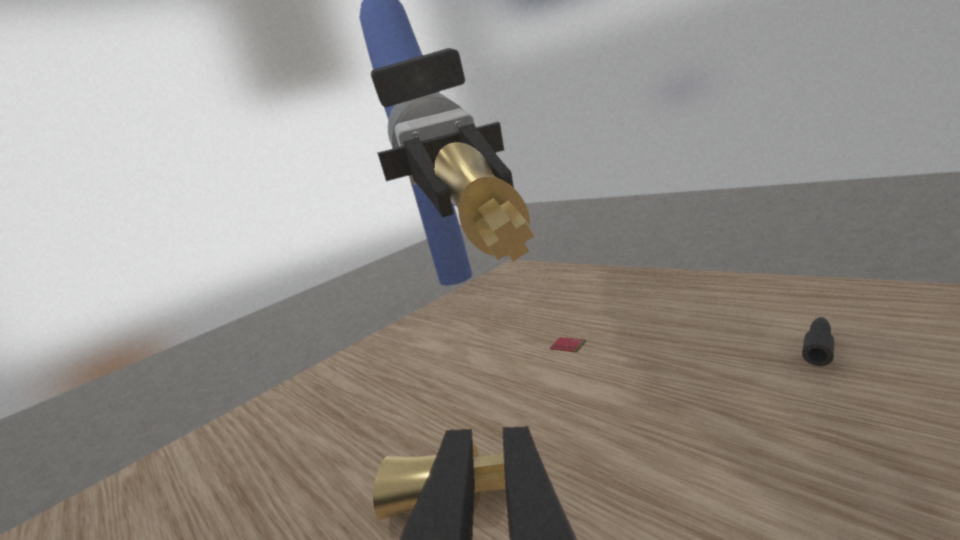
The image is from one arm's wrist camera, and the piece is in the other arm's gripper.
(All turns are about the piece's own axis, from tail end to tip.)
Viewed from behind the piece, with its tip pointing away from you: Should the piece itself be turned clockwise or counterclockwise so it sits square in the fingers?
counterclockwise

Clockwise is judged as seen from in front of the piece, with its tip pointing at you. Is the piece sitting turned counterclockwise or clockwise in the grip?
counterclockwise
